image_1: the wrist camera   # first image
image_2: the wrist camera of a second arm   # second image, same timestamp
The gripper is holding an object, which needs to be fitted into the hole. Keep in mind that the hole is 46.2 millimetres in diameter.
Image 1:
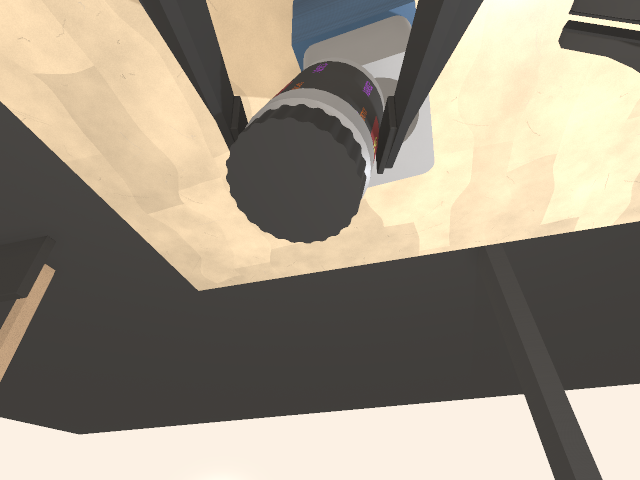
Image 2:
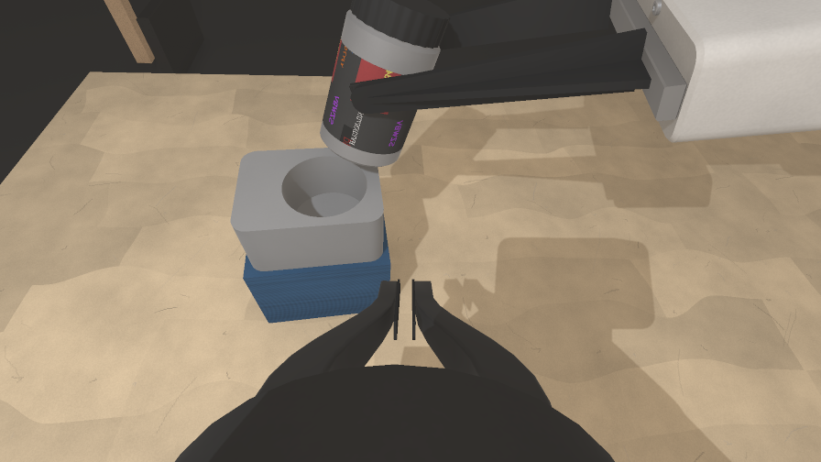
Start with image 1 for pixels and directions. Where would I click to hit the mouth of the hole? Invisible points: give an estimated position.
(374, 120)
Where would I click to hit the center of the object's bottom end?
(336, 109)
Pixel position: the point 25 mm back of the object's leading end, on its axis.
(325, 129)
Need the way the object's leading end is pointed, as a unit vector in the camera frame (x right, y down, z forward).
[0.21, -0.60, 0.77]
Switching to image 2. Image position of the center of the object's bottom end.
(359, 145)
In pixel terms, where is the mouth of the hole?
(325, 184)
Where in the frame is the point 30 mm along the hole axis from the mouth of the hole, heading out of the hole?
(317, 141)
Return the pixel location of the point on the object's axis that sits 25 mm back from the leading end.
(372, 103)
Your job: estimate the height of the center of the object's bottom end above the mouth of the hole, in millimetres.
13.3 mm
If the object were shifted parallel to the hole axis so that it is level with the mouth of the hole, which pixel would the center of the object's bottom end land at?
(360, 163)
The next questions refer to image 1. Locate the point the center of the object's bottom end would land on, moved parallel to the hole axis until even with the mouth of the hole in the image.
(334, 94)
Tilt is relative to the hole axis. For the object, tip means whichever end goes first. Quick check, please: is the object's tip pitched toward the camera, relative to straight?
No
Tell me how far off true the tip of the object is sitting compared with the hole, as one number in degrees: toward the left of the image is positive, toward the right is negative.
-11°
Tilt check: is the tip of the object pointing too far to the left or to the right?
right
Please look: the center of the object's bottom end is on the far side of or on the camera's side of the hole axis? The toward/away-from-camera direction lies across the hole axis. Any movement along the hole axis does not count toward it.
Camera's side
